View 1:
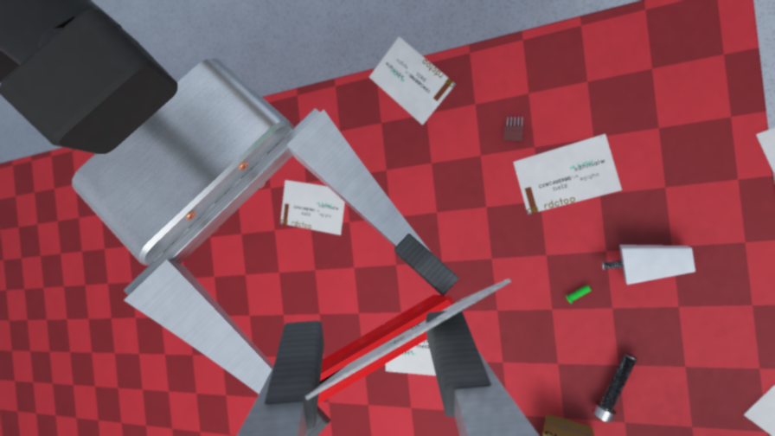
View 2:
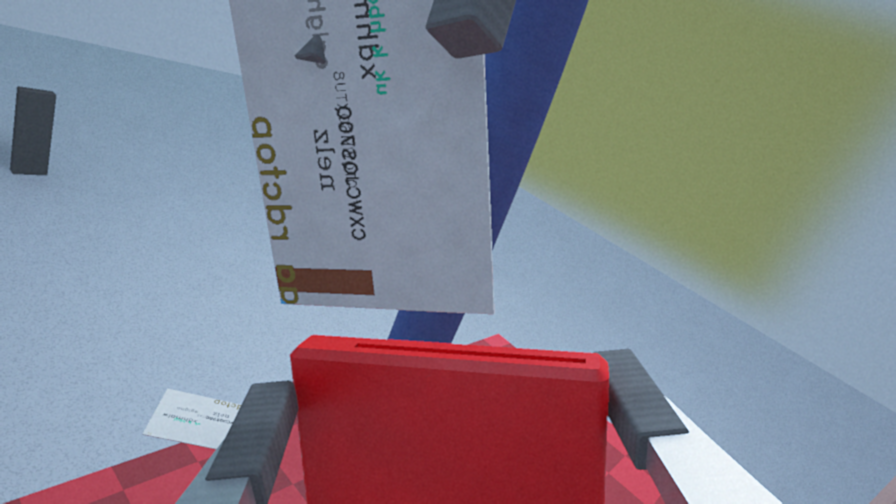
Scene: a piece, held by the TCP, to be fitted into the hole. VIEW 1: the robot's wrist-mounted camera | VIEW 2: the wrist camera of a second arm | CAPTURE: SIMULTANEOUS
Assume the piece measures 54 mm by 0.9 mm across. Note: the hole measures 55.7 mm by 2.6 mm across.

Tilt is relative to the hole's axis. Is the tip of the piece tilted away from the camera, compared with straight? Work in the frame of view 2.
Yes

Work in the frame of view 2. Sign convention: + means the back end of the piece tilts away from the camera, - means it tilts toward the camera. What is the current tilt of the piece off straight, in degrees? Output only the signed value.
-4.2

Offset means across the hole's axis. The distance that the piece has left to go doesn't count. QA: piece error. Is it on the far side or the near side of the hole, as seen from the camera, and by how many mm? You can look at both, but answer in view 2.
Far side, 4.4 mm

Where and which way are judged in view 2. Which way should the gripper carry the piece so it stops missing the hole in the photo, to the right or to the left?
It should carry it to the right.

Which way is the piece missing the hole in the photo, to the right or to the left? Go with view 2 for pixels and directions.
It's missing it to the left.

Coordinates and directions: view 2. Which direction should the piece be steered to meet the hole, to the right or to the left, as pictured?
It should be steered to the right.

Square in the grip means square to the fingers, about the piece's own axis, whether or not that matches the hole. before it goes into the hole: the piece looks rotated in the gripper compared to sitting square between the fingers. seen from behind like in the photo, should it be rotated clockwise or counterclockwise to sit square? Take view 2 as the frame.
clockwise

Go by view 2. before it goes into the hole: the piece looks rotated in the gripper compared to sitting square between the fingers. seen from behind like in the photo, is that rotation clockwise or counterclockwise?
counterclockwise

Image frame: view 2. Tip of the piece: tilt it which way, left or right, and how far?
1.7° to the left
